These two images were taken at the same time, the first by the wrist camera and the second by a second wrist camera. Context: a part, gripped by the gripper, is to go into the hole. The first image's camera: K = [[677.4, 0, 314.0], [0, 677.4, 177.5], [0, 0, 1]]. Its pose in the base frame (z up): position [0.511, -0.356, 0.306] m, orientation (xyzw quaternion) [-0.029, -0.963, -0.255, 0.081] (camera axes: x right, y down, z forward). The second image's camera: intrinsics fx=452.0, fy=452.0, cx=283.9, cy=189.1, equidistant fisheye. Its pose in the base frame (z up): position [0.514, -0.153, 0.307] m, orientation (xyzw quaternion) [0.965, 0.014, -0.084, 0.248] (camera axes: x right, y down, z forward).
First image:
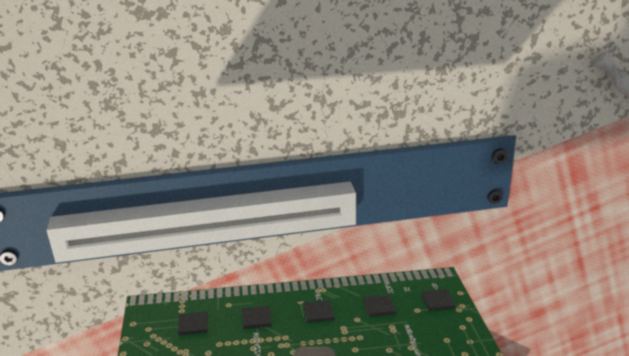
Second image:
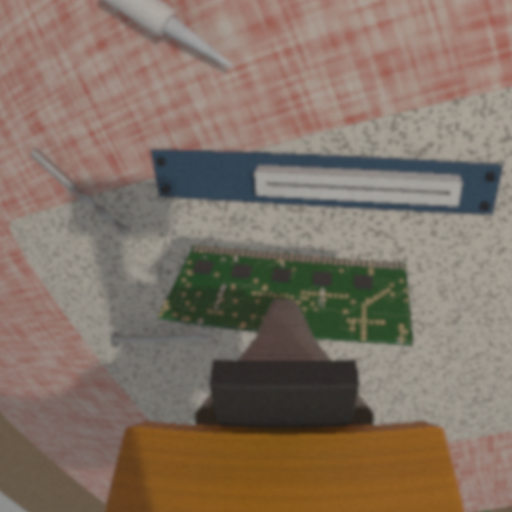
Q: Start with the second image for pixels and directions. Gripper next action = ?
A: Twist the part 2° counterclockwise, as seen from its tail end. Shift the part 20 mm right and 9 mm to the near side. Then guide it straight in.
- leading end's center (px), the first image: (295, 283)
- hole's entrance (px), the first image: (207, 227)
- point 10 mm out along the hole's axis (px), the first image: (209, 246)
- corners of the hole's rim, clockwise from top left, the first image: (72, 240), (336, 208), (336, 214), (73, 246)
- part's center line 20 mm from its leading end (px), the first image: (306, 338)
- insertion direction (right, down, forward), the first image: [-0.17, -0.49, 0.86]
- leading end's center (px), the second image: (297, 255)
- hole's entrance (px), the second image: (357, 189)
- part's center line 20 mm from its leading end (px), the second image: (289, 293)
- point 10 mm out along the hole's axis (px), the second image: (357, 200)
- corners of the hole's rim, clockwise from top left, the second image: (269, 182), (447, 191), (446, 195), (269, 186)
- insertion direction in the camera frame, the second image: [0.17, -0.48, 0.86]
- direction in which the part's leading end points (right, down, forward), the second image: [0.14, -0.50, 0.85]
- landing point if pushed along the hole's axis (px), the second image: (310, 201)
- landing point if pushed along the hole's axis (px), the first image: (275, 198)
